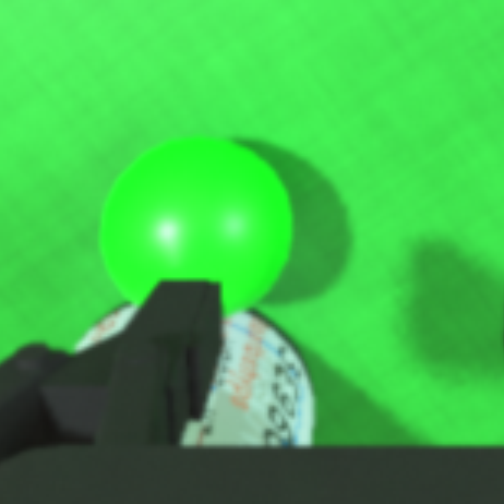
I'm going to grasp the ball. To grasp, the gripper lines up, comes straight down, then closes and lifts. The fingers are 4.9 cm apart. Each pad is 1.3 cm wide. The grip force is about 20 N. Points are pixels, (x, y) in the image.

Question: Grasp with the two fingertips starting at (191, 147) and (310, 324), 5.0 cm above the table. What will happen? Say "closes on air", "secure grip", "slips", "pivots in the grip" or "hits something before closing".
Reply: closes on air
